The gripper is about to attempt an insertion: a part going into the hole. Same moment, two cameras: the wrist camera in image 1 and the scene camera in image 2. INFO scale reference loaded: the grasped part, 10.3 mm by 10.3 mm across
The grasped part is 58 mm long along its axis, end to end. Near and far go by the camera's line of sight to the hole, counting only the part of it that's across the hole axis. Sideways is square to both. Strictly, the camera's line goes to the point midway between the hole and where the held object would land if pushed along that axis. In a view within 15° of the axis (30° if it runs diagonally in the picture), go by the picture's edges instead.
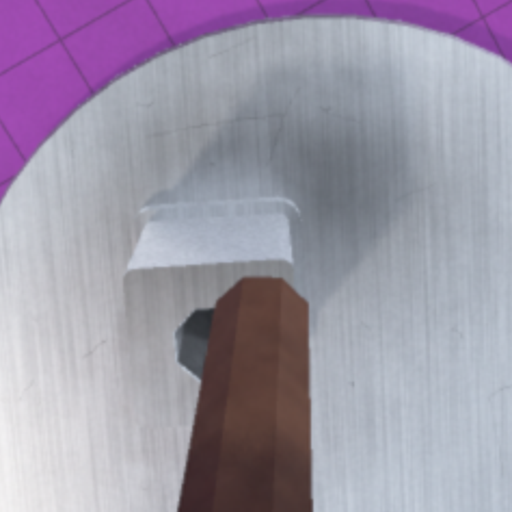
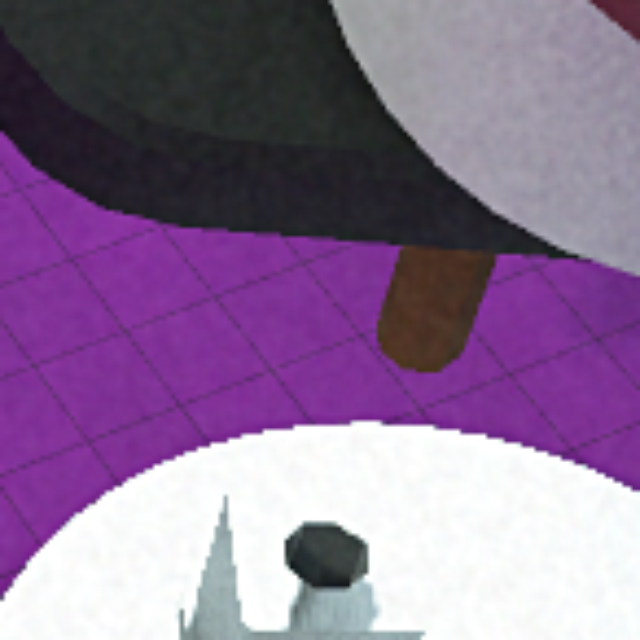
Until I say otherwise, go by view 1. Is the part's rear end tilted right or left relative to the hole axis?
Left

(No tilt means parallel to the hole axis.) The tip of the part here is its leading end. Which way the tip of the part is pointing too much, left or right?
It points too much to the right.

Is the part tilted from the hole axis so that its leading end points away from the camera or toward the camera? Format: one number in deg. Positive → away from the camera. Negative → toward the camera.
-5

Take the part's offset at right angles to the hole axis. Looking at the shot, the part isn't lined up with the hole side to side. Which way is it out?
Right

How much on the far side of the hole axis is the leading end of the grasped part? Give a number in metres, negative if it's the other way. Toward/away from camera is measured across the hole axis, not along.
-0.015

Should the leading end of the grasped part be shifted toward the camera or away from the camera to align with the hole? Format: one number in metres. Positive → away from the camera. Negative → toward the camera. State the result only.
0.015

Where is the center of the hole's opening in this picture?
(213, 344)

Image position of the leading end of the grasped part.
(262, 317)

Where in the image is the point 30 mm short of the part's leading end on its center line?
(248, 483)

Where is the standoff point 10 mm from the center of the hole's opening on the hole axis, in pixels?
(209, 375)

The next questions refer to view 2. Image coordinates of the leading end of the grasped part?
(418, 340)

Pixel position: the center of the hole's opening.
(326, 554)

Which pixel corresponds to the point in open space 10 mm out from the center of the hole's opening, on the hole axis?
(342, 508)

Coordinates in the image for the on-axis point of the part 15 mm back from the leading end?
(443, 268)

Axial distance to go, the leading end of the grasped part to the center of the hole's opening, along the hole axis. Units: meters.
0.026 m

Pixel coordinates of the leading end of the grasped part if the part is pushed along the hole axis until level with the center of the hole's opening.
(373, 470)

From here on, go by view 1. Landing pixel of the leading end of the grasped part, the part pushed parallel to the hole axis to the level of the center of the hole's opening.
(262, 246)

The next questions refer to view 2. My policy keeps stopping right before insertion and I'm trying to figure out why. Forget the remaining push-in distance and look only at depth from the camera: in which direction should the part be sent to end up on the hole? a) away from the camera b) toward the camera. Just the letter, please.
b

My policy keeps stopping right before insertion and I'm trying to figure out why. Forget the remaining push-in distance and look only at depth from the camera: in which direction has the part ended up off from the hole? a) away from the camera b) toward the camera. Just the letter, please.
a
